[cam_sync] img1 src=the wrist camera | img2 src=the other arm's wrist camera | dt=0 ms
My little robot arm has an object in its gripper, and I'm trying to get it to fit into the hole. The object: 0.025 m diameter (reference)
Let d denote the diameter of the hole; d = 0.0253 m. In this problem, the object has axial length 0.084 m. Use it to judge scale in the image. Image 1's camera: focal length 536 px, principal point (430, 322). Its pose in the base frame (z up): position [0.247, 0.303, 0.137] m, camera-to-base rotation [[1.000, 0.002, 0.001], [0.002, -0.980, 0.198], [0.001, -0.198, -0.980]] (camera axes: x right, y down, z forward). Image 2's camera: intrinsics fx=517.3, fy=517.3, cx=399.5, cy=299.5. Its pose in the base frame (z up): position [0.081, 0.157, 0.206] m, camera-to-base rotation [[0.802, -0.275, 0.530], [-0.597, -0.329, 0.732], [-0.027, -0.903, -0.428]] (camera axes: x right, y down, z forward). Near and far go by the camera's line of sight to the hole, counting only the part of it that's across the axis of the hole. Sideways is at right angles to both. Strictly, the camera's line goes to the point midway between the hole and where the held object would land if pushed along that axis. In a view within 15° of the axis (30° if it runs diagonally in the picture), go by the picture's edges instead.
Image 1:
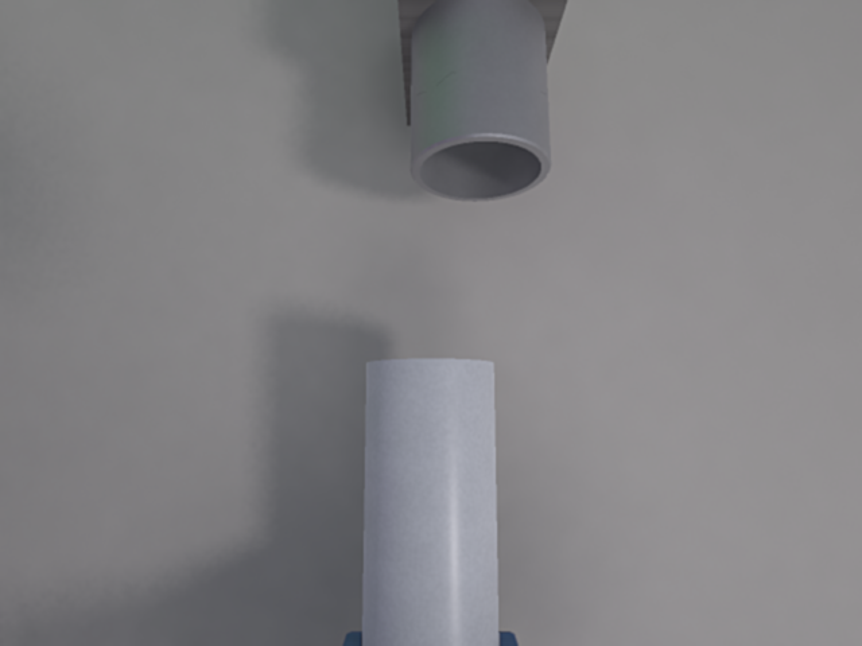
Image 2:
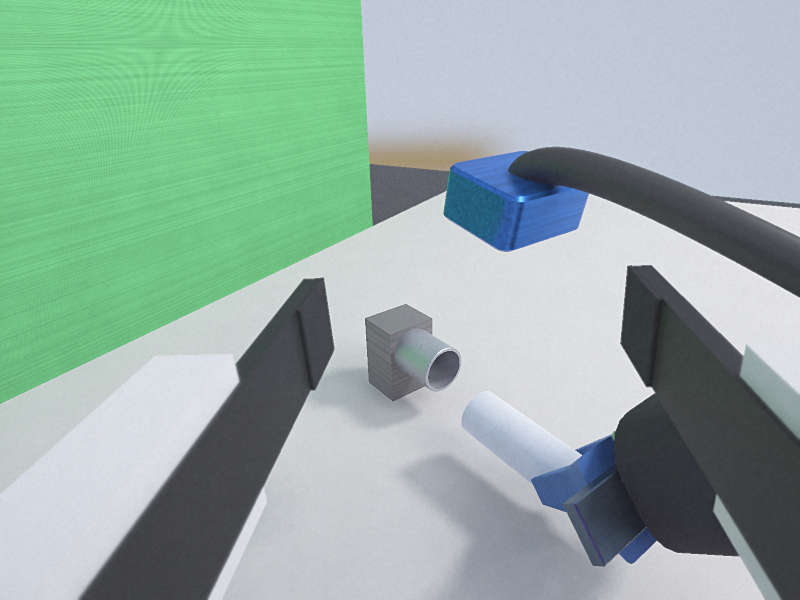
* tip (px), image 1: (430, 363)
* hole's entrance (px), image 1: (480, 173)
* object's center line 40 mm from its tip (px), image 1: (430, 577)
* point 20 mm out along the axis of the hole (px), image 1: (481, 264)
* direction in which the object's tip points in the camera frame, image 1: [0.00, -0.99, 0.14]
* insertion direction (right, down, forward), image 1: [0.00, -0.98, 0.20]
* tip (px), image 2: (478, 411)
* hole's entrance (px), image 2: (444, 370)
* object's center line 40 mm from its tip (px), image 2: (536, 455)
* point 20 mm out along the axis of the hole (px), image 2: (467, 384)
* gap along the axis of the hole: 39.8 mm
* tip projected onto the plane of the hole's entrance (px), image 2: (431, 378)
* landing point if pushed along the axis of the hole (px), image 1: (430, 177)

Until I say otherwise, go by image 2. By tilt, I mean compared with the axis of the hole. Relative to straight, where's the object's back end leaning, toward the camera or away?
It's leaning away from the camera.

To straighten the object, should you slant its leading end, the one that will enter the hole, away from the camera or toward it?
away

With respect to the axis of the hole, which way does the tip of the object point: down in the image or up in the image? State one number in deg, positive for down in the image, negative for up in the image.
-2

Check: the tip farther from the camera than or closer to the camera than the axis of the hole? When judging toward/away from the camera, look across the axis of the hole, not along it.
closer

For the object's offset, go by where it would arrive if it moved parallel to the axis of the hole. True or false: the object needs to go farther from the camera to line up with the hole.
True
